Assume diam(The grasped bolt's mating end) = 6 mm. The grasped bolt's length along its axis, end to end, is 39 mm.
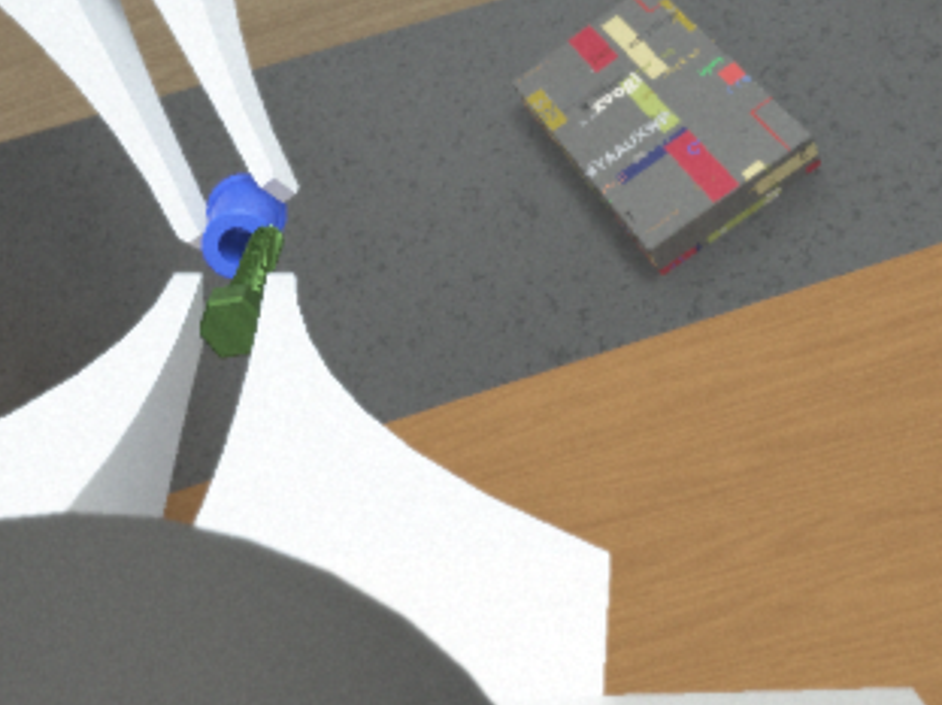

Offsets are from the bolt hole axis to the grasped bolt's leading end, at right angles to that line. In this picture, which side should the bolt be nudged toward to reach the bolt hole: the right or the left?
It should be nudged toward the left.

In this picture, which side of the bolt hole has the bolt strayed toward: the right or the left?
It has strayed toward the right.

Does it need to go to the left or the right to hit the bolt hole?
left

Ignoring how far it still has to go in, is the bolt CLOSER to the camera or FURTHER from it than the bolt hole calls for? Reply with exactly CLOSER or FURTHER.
CLOSER

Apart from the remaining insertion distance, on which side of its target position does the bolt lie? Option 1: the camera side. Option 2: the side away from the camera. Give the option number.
1

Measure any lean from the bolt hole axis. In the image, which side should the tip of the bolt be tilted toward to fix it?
Left

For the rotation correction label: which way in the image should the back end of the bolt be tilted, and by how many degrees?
Right, 4°

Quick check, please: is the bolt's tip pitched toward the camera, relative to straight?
Yes

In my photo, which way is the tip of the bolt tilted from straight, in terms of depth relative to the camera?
Toward the camera
